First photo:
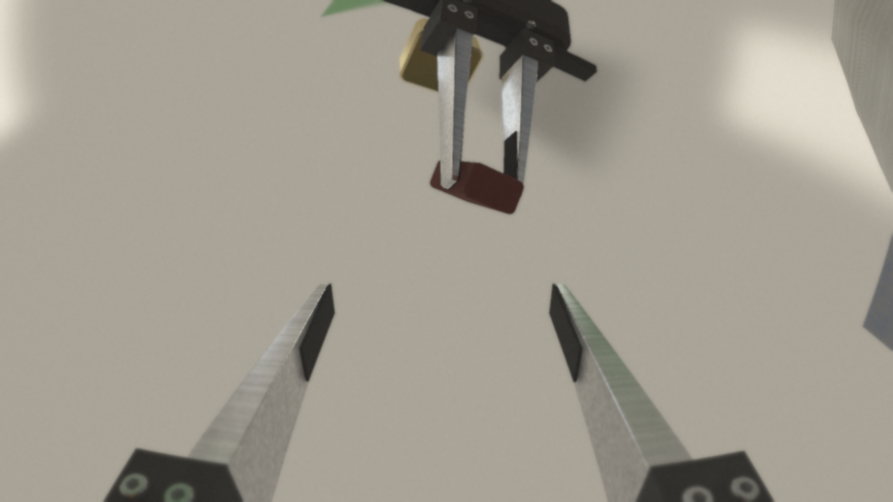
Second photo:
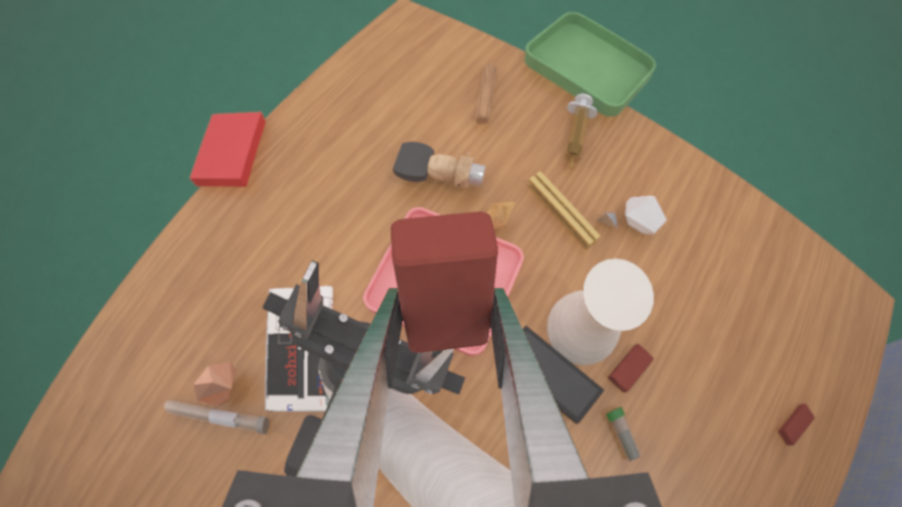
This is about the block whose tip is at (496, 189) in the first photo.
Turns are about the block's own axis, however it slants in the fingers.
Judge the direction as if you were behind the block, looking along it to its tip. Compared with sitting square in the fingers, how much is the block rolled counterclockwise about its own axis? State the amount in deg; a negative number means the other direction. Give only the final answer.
7

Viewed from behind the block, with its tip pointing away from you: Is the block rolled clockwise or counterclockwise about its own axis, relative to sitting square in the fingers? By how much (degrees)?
Counterclockwise, 7 degrees

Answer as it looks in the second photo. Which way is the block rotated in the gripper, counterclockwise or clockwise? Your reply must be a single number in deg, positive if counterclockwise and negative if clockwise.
7

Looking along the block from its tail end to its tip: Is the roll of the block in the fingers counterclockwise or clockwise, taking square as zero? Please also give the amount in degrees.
Counterclockwise, 7 degrees
